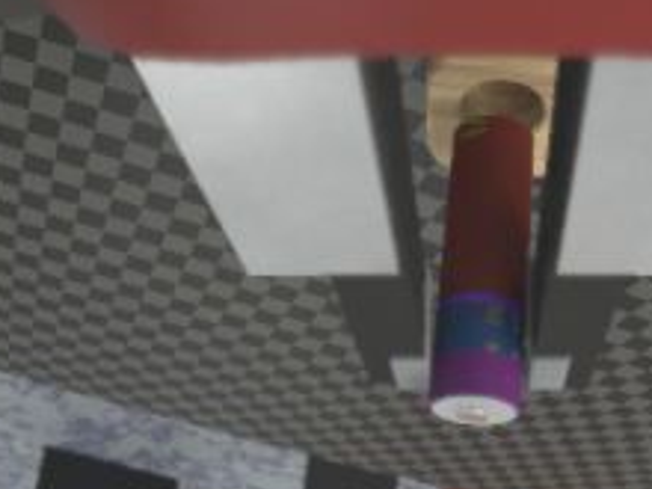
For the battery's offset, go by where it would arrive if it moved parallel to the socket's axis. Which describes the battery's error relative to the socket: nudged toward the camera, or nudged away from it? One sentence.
It's nudged away from the camera.

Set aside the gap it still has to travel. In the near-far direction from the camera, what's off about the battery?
It's too far from the camera.

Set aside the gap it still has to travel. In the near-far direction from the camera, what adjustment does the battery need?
Move it nearer the camera.

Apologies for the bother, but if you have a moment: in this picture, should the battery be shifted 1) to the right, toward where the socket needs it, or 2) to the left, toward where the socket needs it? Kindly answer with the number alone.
1

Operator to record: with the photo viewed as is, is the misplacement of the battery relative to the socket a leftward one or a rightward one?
Leftward

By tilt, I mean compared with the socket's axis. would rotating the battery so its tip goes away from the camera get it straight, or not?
yes
